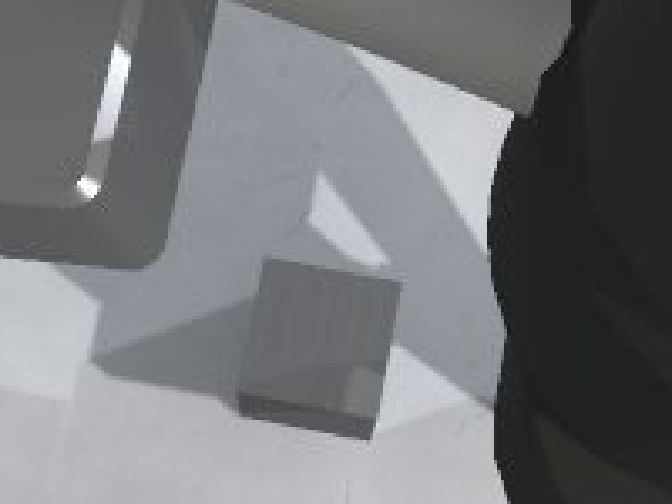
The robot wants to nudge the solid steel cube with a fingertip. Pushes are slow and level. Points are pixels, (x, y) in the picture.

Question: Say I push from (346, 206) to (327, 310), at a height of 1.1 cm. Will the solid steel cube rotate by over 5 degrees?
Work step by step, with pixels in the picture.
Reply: In the picture, it goes mostly down.
The center of mass is at (318, 351).
The push's line passes through the center of mass.
Pushing down, through the center of mass, slides it with almost no turn.
Answer: No
